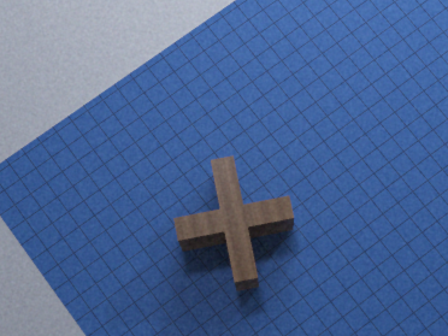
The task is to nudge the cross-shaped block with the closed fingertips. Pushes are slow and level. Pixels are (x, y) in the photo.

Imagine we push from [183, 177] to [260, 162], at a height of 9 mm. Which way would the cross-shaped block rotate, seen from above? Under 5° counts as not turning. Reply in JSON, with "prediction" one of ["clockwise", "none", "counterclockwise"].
{"prediction": "clockwise"}

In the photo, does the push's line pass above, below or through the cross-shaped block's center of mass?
Above it

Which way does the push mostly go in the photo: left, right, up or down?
right
